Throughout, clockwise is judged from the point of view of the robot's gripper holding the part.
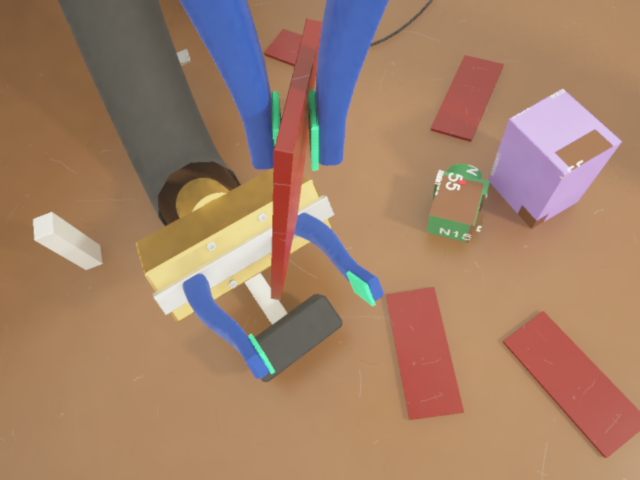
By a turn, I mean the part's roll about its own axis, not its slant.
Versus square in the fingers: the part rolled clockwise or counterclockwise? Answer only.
Clockwise
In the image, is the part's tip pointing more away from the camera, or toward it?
Away
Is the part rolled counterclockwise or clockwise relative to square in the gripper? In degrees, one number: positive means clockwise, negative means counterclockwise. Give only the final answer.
13
